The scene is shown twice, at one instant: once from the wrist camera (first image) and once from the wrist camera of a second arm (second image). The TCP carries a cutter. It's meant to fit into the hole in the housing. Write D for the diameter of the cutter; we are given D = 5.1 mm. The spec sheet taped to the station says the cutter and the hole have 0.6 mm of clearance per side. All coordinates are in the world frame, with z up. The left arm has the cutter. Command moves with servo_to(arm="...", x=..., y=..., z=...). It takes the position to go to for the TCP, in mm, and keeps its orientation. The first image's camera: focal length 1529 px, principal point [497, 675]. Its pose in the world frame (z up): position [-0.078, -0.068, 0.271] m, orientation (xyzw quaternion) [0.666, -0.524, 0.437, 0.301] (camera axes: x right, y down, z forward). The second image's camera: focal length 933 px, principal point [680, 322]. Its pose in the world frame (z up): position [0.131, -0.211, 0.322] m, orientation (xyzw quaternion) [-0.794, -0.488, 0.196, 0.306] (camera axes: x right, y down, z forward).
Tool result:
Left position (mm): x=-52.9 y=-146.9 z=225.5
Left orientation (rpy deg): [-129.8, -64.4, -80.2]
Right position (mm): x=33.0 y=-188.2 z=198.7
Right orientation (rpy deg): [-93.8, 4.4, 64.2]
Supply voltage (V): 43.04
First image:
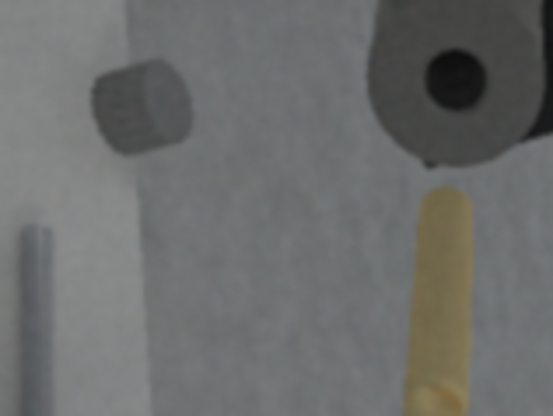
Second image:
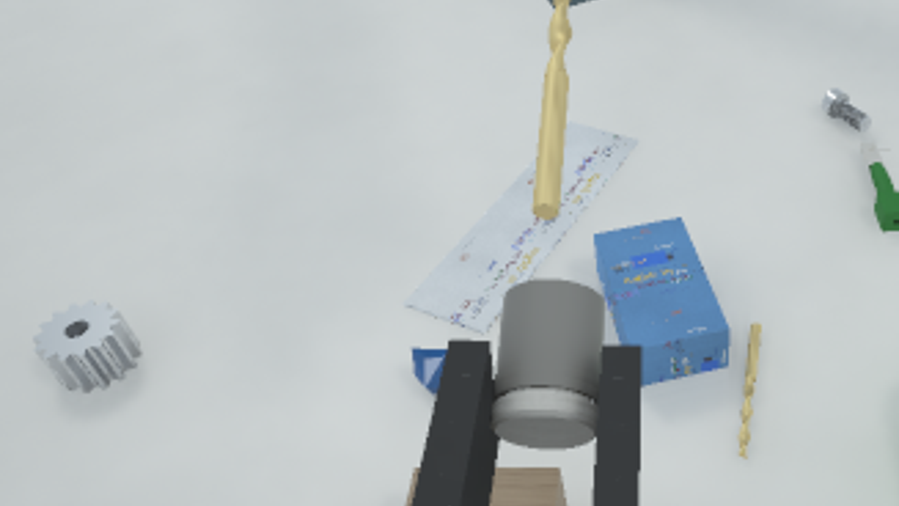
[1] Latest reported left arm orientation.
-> [-129.8, -64.4, -80.2]
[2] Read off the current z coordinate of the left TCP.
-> 225.5
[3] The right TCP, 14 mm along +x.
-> servo_to(arm="right", x=47.0, y=-188.2, z=198.7)
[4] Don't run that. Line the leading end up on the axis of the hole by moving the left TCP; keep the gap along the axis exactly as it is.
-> servo_to(arm="left", x=-51.0, y=-144.2, z=227.2)
